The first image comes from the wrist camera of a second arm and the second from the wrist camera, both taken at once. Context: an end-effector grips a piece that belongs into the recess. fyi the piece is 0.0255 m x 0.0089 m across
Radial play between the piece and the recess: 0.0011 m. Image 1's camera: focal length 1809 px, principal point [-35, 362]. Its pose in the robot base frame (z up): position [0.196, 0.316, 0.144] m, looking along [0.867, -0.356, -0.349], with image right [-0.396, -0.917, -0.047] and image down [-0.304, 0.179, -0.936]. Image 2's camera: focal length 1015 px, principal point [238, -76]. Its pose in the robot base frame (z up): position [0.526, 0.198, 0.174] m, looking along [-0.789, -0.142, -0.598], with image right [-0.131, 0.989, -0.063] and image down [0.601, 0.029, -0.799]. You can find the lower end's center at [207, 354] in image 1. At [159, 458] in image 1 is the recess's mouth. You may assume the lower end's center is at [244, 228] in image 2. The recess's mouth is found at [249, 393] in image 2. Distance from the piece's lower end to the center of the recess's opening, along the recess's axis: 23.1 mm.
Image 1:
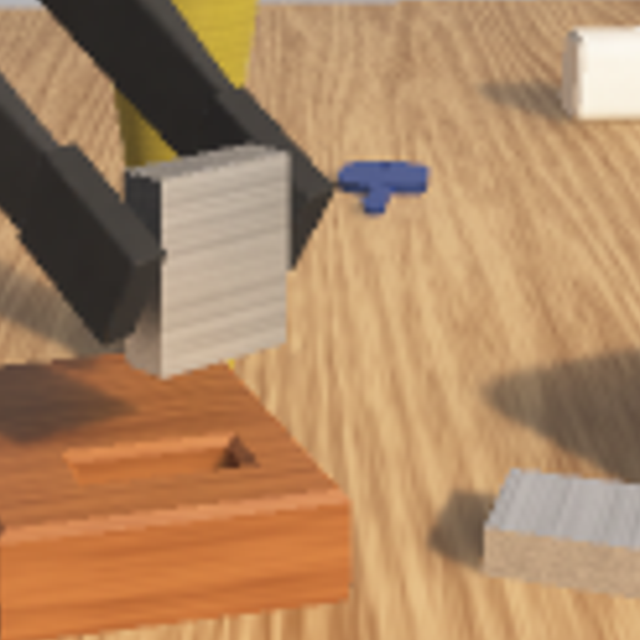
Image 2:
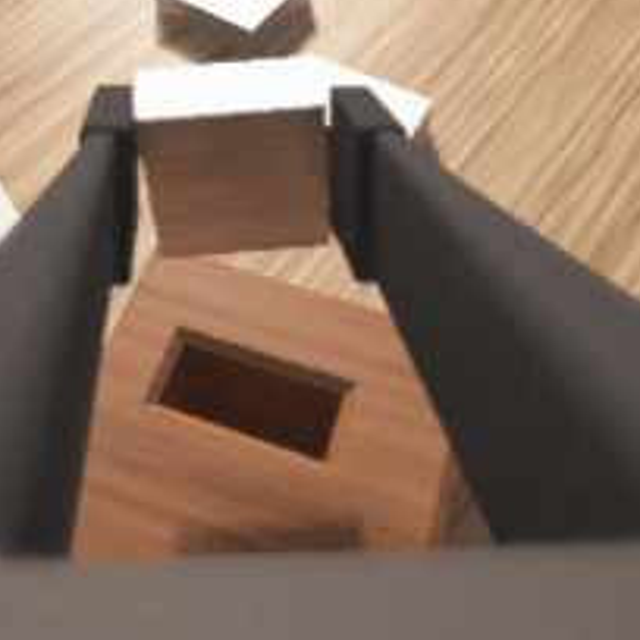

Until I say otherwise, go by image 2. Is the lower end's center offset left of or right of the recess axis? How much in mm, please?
right, 1.8 mm
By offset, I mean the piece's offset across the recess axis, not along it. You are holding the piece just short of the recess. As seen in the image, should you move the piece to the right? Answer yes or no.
No
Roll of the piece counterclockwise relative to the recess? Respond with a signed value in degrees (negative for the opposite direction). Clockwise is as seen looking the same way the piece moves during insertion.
23
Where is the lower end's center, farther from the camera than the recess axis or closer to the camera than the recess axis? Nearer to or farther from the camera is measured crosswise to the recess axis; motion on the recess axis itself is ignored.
farther
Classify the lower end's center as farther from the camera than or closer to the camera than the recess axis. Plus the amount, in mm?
farther, 13.8 mm
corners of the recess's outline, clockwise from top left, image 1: [72, 454], [227, 437], [247, 461], [87, 480]
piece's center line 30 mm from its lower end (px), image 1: [207, 169]
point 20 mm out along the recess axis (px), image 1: [157, 347]
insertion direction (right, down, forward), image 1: [0.05, 0.94, 0.35]
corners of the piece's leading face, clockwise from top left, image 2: [162, 210], [323, 197], [330, 246], [161, 259]
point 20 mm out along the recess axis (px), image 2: [241, 321]
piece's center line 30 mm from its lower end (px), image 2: [229, 93]
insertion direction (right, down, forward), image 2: [0.06, 0.80, 0.60]
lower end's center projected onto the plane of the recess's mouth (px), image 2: [252, 313]
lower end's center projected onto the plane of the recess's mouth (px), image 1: [207, 486]
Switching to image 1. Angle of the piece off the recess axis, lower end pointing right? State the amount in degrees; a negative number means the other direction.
0
